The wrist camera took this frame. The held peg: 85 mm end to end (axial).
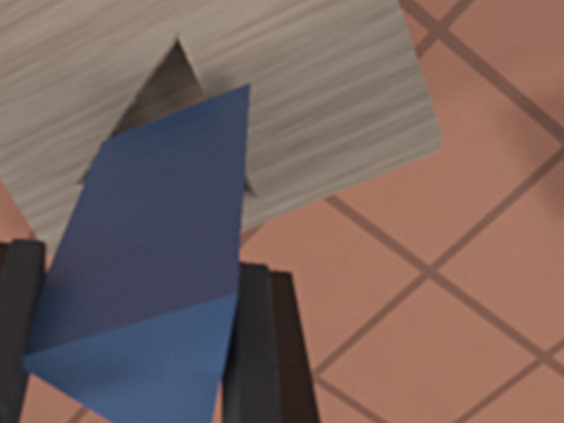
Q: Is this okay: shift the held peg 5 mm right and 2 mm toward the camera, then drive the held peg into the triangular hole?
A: No. That move goes the wrong way. Tilt the held peg's rear end 4.6° right and 2.5° toward the camera, pivoting on its tip. Roll it 31.9° counterclockwise, as seen from its rear end. Move the held peg 5 mm left and 2 mm toward the camera. Then push it straight in.
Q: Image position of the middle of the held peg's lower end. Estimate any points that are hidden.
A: (191, 153)
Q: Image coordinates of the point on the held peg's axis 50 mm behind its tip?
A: (170, 263)
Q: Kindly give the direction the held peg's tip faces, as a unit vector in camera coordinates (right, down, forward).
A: [0.16, -0.56, 0.81]
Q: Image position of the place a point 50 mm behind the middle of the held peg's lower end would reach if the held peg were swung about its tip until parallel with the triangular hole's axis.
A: (191, 254)
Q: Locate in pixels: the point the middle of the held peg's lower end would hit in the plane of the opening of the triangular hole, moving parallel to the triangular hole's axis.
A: (191, 148)
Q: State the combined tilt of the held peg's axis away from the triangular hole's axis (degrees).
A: 5.2°
